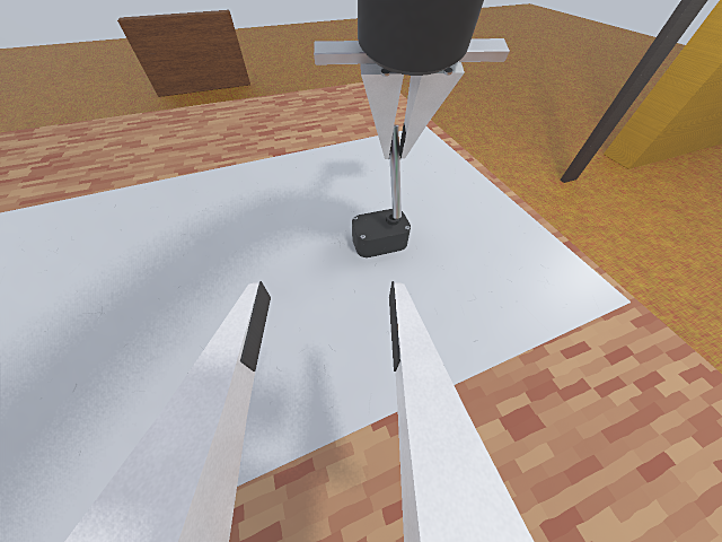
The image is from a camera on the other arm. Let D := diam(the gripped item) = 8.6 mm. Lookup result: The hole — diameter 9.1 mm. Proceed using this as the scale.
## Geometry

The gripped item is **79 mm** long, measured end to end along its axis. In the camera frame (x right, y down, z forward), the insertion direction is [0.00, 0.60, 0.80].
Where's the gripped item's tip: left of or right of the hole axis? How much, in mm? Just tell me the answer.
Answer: right, 4.0 mm
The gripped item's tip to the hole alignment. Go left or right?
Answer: left
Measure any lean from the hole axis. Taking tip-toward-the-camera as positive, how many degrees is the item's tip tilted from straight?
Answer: 15 degrees
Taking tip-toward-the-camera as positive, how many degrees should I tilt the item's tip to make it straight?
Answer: -15 degrees
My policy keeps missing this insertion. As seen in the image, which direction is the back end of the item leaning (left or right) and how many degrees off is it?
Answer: Left, 9 degrees
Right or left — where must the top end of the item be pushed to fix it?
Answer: It must be pushed to the right.
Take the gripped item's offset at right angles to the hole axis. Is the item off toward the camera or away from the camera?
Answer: toward the camera
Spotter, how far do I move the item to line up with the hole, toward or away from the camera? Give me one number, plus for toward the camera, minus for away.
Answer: -14.9 mm
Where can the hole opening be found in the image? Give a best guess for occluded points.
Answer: [393, 216]
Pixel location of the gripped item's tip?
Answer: [397, 216]
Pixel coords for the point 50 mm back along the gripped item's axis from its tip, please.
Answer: [394, 163]
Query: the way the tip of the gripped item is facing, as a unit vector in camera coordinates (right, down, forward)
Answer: [0.12, 0.79, 0.60]
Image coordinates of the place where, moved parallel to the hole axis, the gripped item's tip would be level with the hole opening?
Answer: [395, 227]
